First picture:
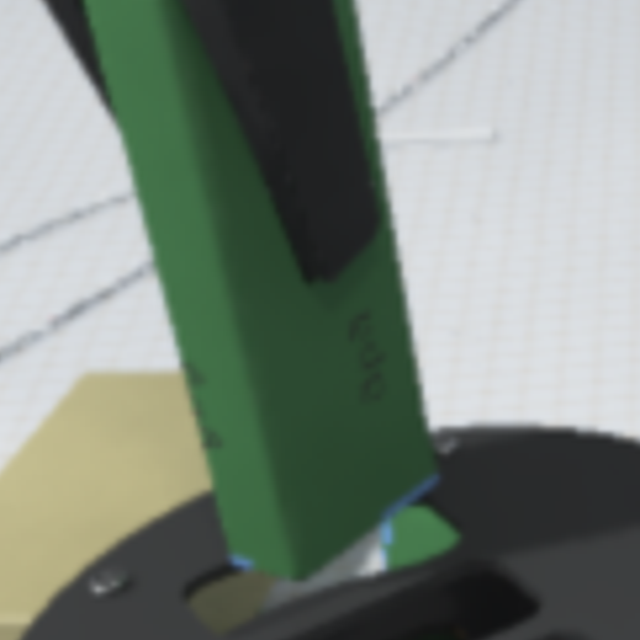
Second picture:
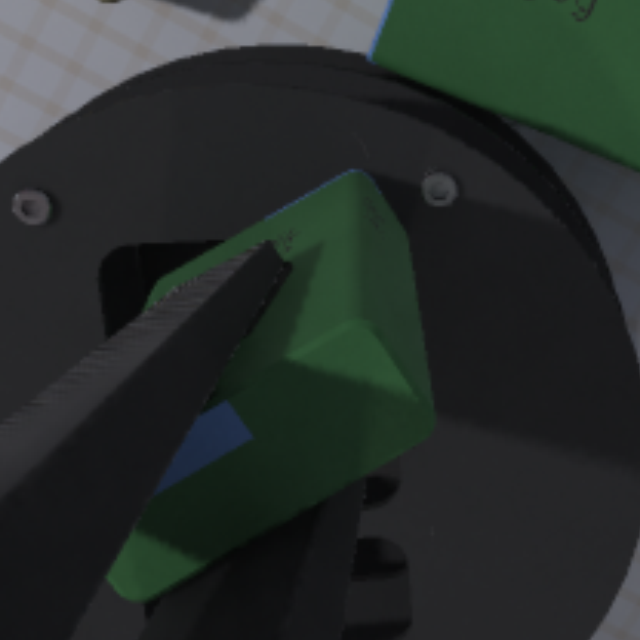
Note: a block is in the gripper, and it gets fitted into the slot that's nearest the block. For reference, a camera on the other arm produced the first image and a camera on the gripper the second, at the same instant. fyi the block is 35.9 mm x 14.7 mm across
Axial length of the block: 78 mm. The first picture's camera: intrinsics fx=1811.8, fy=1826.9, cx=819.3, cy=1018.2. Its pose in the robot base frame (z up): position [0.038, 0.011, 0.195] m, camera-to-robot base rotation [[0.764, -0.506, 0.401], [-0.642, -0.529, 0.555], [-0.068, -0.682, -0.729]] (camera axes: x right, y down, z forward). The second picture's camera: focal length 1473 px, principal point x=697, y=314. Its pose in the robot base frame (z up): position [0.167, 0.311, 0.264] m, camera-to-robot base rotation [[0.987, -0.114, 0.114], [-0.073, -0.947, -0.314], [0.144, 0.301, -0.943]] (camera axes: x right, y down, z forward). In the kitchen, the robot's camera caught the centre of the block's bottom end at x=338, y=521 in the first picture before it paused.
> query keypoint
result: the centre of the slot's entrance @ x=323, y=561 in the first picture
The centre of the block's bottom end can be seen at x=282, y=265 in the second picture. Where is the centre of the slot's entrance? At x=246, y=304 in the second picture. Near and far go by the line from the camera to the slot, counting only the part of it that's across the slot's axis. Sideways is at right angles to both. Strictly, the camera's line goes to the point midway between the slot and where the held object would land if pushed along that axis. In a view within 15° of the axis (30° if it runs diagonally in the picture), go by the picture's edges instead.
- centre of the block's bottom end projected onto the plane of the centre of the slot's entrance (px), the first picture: x=341, y=530

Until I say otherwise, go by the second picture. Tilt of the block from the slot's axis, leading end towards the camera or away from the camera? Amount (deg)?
3° away
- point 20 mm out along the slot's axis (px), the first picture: x=286, y=441
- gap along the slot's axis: 2 mm
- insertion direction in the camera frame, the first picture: [0.07, 0.68, 0.73]

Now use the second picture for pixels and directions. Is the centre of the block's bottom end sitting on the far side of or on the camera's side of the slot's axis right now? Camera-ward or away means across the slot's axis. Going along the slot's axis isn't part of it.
camera's side

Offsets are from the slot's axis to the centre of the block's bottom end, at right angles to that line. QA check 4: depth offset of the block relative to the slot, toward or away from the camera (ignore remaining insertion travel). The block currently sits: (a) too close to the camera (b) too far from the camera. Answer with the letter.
a
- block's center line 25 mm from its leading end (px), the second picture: x=274, y=313

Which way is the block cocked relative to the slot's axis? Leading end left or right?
left

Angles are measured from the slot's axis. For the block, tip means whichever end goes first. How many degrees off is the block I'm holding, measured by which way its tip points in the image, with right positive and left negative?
-3°
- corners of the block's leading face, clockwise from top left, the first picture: x=231, y=564, x=371, y=464, x=439, y=481, x=303, y=583
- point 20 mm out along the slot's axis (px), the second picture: x=225, y=347
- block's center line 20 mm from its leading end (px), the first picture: x=312, y=396
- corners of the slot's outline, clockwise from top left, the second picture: x=92, y=246, x=382, y=232, x=392, y=359, x=111, y=376

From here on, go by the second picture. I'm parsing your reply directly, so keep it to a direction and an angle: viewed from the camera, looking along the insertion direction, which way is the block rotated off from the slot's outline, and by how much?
counterclockwise 27°
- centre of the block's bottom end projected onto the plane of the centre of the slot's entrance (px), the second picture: x=284, y=262

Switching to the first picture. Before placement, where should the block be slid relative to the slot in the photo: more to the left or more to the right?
It should be slid more to the left.

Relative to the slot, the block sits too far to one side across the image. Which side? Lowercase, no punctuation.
right
